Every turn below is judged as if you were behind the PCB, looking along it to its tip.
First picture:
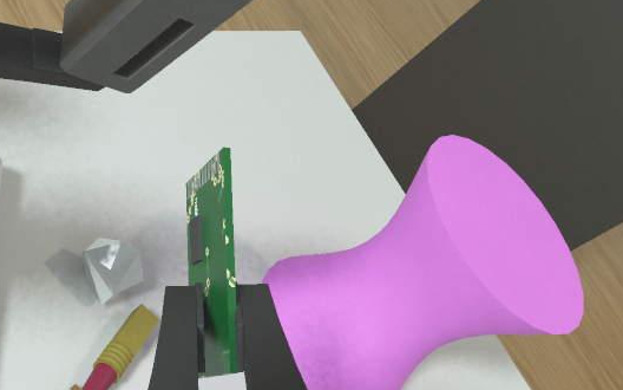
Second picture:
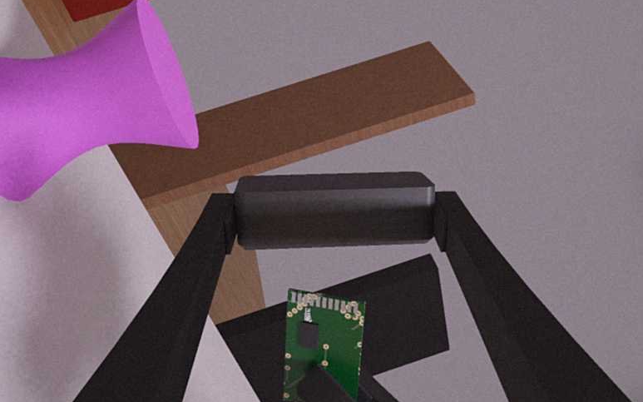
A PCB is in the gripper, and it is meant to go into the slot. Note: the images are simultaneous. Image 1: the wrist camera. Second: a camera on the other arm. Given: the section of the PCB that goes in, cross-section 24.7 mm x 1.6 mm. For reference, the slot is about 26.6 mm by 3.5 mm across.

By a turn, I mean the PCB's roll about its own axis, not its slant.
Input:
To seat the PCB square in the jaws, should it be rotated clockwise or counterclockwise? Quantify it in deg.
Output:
Counterclockwise, 17°

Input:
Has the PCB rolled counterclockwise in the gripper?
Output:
No

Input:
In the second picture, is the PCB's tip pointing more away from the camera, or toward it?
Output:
Toward
